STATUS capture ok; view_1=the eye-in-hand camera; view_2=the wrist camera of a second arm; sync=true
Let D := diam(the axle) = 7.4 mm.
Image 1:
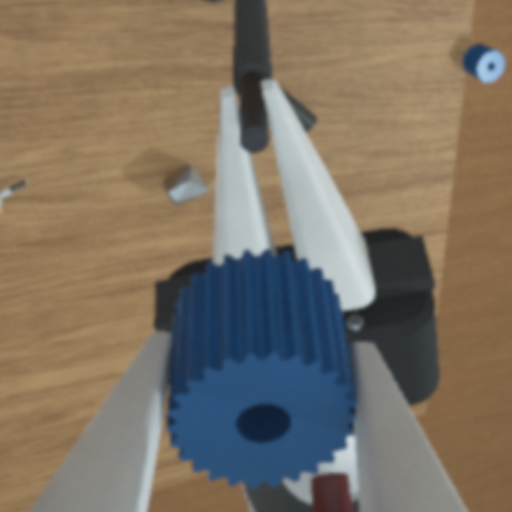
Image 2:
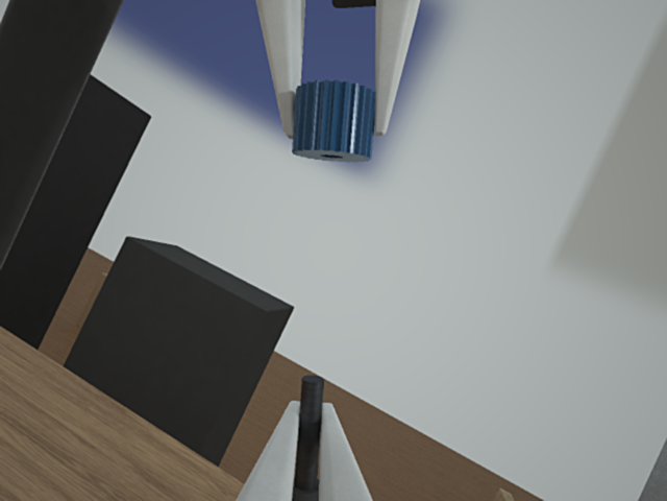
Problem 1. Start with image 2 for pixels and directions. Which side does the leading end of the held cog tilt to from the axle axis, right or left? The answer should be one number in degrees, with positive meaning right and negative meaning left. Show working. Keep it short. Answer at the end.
Leading end at (331, 156)
20 mm back along its center line: (336, 96)
If it were straight, that would be at (335, 98)
The difference has a component of 0.2 px right
At about 2.93 px/mm, that's 0.2 / 2.93 = 0.1 mm
Its rear end leans asin(0.1 / 20) = 0° that way
Final answer: 0
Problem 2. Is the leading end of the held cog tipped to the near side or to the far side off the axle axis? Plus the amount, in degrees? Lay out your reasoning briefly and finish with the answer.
Leading end at (331, 156)
20 mm back along its center line: (336, 96)
If it were straight, that would be at (335, 98)
The difference has a component of 2.4 px to the near side
At about 1.14 px/mm, that's 2.4 / 1.14 = 2.1 mm
Its rear end leans asin(2.1 / 20) = 6° that way, so its leading end points to the far side
Final answer: Far side, 6 degrees
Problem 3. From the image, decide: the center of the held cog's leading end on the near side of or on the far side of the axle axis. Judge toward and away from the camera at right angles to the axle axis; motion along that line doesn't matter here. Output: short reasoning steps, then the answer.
Image 2: leading end at (331, 156), axle at (313, 378)
Image 1: leading end at (258, 314), axle at (254, 140)
Let g be the gap along the axis, d the offset away from image 2's camera, and s the offset to the right in image 2
s ≈ 0.8 mm
In image 2 it looks 72.5 mm out along the axis: 0.95 g + 0.31 d = 72.5
In image 1 it looks 28.2 mm out along the axis: 0.46 g - 0.88 d - 0.12 s = 28.2
Solving: g = 74.2 mm, d = 6.6 mm
Final answer: Far side
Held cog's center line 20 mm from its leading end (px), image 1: (263, 417)
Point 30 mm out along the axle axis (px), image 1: (256, 206)
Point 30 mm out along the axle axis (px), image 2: (320, 286)
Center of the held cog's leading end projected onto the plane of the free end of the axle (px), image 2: (316, 372)
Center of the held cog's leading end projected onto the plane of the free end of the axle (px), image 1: (252, 114)
